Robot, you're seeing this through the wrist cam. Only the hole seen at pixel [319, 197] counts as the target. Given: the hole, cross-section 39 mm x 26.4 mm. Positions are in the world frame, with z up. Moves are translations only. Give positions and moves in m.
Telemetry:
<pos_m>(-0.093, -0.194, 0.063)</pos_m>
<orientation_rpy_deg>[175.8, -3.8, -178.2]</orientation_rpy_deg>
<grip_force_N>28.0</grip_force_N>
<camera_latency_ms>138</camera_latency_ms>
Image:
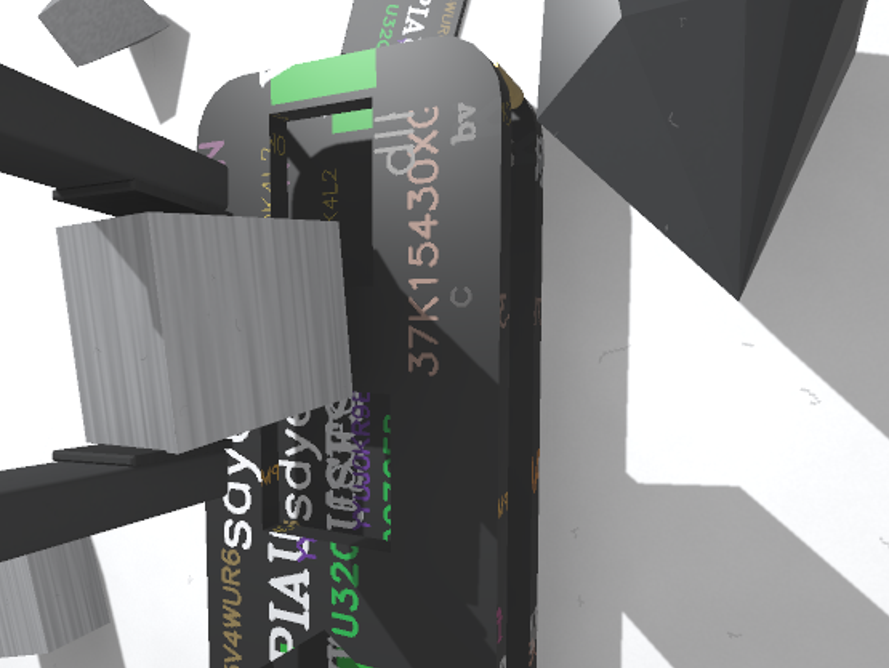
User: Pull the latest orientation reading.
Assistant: [175.8, -3.8, -178.2]
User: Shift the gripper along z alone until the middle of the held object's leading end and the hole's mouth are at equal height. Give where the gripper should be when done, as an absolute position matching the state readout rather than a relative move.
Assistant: (-0.093, -0.194, 0.058)
